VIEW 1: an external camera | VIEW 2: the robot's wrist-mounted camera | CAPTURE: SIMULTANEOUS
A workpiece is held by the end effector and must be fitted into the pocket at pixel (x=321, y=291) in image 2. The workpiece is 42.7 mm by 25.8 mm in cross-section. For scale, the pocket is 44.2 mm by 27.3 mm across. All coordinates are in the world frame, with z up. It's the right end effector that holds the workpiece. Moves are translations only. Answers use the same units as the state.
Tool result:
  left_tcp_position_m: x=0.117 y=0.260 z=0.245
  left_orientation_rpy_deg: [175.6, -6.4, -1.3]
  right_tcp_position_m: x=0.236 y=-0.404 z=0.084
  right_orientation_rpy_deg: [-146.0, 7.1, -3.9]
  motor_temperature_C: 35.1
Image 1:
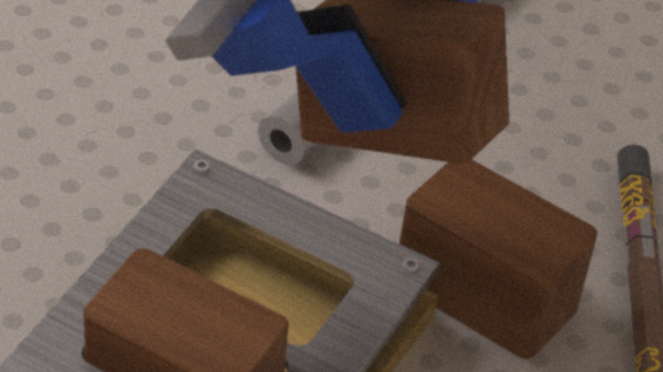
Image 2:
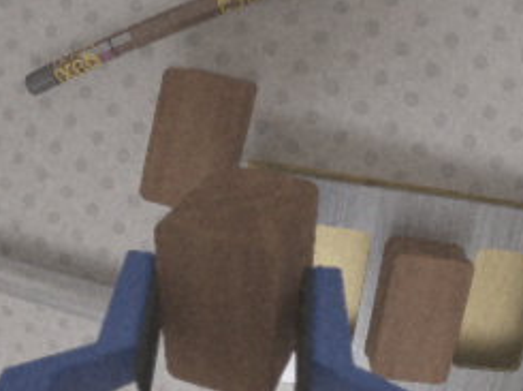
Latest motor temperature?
35.1 C
